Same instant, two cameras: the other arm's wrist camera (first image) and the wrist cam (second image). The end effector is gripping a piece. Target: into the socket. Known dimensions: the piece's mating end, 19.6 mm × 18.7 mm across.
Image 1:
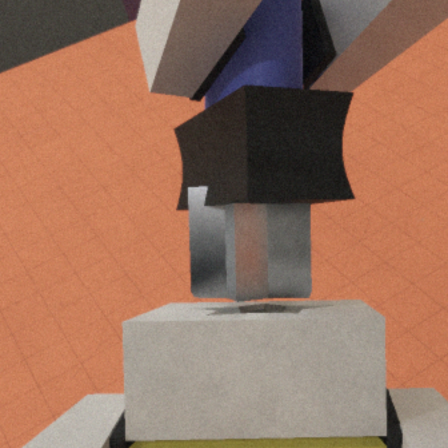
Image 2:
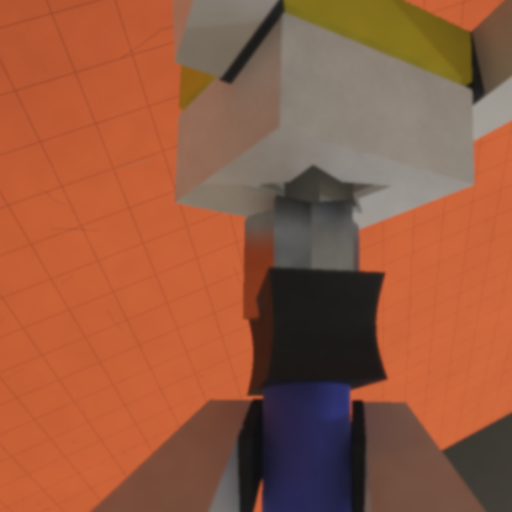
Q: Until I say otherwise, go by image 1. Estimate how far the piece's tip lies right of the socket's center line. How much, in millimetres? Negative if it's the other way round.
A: -0.7
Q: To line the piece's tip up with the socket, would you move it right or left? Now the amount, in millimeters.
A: Right, 0.7 mm
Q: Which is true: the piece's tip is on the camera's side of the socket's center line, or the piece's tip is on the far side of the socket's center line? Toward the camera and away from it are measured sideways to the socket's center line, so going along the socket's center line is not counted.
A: Far side
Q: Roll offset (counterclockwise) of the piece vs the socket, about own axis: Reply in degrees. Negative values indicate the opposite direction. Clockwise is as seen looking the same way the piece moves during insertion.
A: 23
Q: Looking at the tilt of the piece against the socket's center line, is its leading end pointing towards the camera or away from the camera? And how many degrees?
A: Away, 1°
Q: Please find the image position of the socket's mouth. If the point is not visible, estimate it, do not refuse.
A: [260, 308]
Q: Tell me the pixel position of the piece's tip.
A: [256, 296]
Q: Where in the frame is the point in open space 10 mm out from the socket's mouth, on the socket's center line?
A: [259, 243]
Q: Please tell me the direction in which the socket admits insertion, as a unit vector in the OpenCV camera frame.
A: [0.02, 1.00, 0.04]
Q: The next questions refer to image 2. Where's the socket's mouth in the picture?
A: [317, 194]
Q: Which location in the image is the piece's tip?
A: [305, 213]
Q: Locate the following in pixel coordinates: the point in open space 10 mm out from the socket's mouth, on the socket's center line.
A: [316, 255]
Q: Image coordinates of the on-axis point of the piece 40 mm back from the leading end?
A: [305, 461]
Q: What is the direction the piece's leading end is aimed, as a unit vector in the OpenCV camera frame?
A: [-0.01, -0.99, 0.17]
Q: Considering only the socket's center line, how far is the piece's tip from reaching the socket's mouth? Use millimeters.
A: 1.7 mm
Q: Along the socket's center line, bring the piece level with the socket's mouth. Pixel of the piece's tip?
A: [305, 203]
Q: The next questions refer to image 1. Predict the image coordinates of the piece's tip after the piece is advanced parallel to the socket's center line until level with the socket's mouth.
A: [256, 306]
